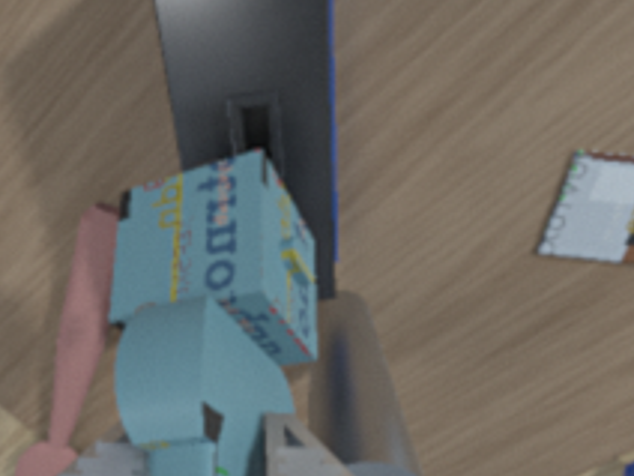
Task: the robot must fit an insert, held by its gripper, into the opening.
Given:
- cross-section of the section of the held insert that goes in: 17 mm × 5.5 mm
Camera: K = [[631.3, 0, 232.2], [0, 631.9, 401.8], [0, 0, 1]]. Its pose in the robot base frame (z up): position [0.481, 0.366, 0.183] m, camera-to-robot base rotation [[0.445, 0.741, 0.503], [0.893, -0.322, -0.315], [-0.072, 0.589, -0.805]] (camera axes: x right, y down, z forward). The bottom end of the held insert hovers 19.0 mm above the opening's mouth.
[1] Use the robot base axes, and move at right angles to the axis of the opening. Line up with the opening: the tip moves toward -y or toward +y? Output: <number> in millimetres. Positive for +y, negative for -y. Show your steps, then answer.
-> Move to the right ≈ 5.4 mm, along [0.62, 0.79, 0.00]
Move further from the camera ≈ -1.8 mm, along [0.79, -0.62, 0.00]
y: 5.4 × 0.79 + -1.8 × -0.62 = 5.4 mm
Answer: +5.4

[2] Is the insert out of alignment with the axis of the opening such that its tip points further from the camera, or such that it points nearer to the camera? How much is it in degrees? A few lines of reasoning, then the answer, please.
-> Tip at (223, 182)
50 mm back along its center line: (216, 437)
If it were straight, that would be at (189, 306)
The difference has a component of 155.0 px further from the camera
At about 5.76 px/mm, that's 155.0 / 5.76 = 26.9 mm
Its back end leans asin(26.9 / 50) = 33° that way, so its tip points nearer to the camera
Answer: 33° nearer

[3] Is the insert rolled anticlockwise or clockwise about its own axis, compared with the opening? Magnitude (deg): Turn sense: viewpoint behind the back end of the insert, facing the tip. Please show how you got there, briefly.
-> Across its tip, its midline runs from (213, 184) to (233, 179)
Matched to the opening, that would run from (212, 182) to (233, 181)
So it's rolled about 16° anticlockwise
Answer: 16° anticlockwise

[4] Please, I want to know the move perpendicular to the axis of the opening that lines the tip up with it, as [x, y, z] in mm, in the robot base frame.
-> [1.9, 5.3, 0.0]

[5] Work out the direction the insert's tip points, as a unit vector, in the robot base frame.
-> [-0.52, 0.21, -0.83]

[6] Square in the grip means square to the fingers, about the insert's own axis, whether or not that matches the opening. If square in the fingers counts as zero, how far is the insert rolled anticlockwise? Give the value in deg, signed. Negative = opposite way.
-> +27

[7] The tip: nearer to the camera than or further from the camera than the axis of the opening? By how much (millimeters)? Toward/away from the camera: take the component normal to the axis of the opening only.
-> 1.8 mm further

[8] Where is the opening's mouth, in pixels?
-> (257, 151)

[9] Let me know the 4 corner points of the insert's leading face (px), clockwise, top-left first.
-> (198, 164), (218, 157), (246, 198), (227, 203)

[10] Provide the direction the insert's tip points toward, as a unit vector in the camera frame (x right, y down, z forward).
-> [0.02, -0.94, 0.34]

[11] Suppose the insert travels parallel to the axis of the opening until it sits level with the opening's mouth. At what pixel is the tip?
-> (230, 154)

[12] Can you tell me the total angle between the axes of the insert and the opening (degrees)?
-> 34
